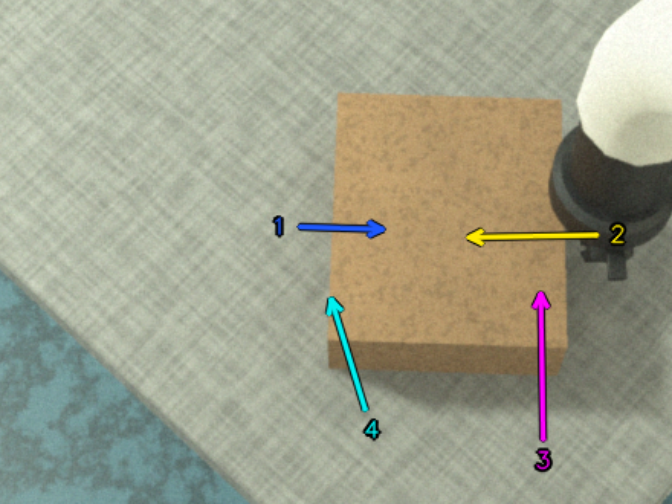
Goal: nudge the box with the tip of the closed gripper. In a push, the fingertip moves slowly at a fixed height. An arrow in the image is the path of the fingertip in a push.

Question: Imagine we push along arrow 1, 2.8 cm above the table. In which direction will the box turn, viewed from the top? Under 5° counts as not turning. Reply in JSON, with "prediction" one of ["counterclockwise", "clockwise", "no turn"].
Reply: {"prediction": "no turn"}
